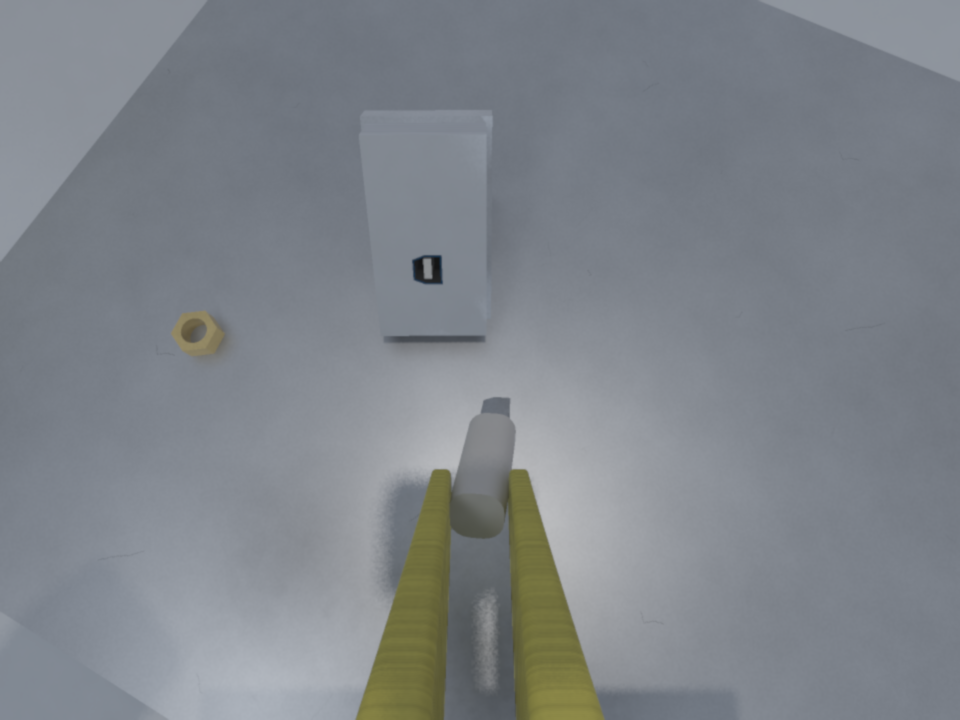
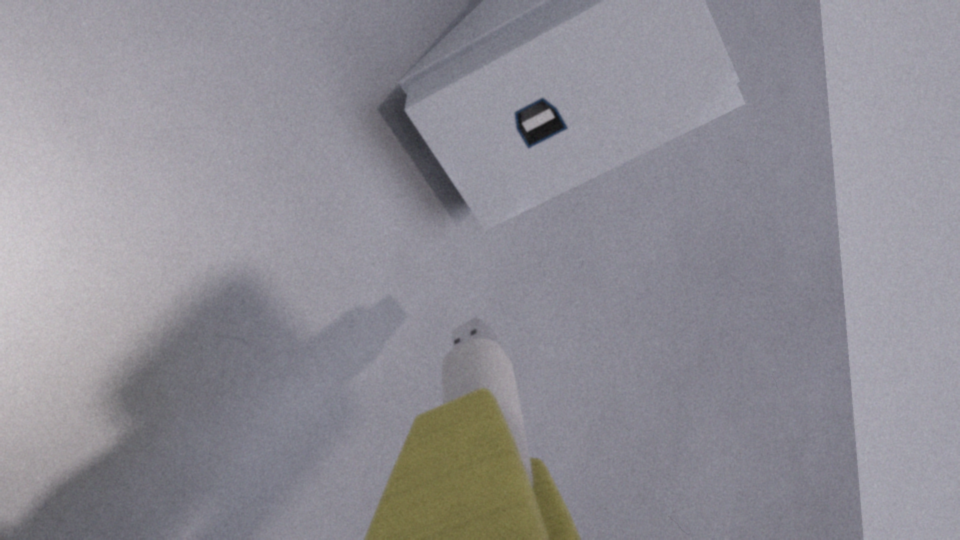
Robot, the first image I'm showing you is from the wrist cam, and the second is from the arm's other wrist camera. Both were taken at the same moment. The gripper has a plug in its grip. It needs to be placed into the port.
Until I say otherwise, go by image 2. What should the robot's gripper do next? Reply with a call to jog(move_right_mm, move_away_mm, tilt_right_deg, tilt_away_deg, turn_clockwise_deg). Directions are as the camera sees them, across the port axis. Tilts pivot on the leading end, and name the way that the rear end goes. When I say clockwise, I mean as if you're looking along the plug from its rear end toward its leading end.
jog(14.9, -29.7, -4, 10, 0)
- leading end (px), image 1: x=496, y=409
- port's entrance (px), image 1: x=427, y=270
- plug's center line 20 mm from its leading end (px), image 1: x=489, y=449
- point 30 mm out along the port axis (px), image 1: x=419, y=320
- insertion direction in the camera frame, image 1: [0.00, -0.55, 0.84]
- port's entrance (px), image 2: x=538, y=121
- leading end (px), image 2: x=473, y=336
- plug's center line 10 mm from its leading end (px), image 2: x=476, y=362
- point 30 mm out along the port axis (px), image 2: x=547, y=192
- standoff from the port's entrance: 32.5 mm
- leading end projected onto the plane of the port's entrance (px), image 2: x=474, y=247
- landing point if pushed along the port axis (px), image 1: x=494, y=346
